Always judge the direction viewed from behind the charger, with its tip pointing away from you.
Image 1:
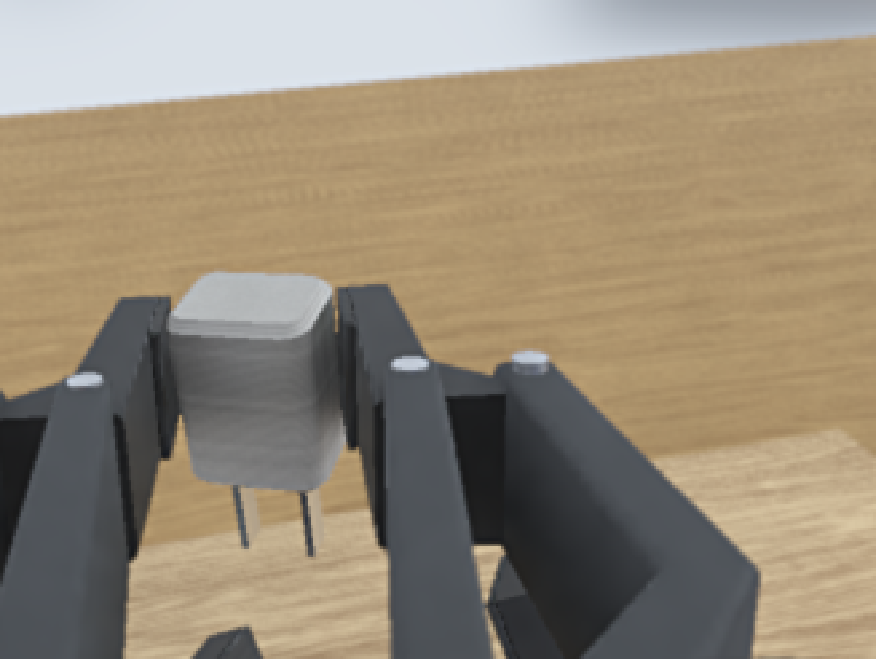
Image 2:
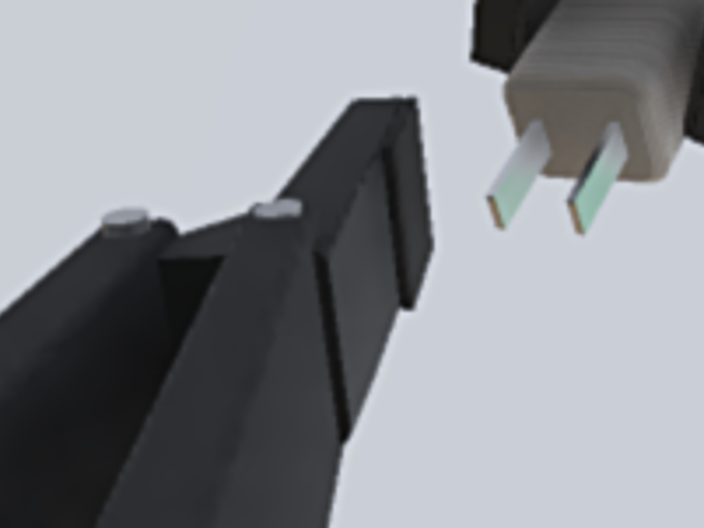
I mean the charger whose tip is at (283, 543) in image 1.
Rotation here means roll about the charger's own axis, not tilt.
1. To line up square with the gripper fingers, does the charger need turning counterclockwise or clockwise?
Counterclockwise
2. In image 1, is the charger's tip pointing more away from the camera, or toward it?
Away
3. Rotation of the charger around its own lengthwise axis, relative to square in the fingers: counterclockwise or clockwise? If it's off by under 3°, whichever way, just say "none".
Clockwise
